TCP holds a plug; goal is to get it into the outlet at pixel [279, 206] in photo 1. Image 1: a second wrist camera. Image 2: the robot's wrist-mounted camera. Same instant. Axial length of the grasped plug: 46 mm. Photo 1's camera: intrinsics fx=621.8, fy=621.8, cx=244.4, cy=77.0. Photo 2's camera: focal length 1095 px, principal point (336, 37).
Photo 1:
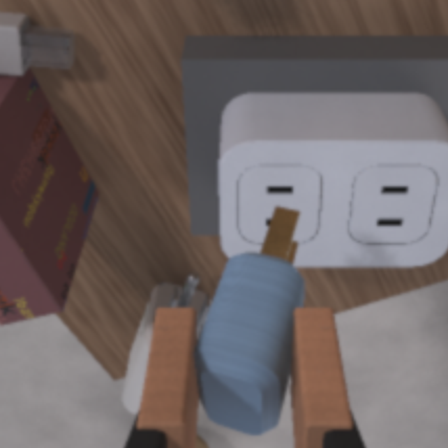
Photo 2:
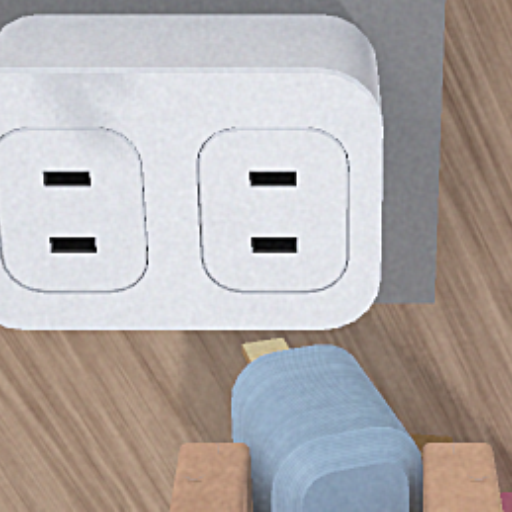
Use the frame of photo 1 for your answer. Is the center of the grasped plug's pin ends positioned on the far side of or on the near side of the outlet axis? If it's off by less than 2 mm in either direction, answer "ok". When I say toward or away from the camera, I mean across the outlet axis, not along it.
Near side

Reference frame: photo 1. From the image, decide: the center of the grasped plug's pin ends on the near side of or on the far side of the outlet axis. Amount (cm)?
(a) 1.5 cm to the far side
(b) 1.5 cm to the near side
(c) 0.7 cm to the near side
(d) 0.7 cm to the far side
b

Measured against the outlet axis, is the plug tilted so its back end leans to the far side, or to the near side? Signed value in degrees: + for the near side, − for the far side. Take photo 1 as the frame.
-9

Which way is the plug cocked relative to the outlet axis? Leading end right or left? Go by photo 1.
Right

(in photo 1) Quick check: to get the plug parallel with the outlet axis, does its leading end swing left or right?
Left

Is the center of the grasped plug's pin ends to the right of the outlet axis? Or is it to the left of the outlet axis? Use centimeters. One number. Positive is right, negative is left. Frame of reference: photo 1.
0.2
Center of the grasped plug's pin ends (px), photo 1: (287, 224)
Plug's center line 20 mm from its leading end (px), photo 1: (267, 292)
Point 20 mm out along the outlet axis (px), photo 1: (282, 254)
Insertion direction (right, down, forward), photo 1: [0.00, -0.49, 0.87]
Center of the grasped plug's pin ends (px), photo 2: (263, 383)
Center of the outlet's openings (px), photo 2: (273, 212)
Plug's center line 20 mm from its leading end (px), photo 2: (297, 450)
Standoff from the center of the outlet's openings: 2.5 cm
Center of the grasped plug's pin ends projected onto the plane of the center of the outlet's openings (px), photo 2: (272, 291)
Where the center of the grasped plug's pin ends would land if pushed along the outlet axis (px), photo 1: (282, 165)
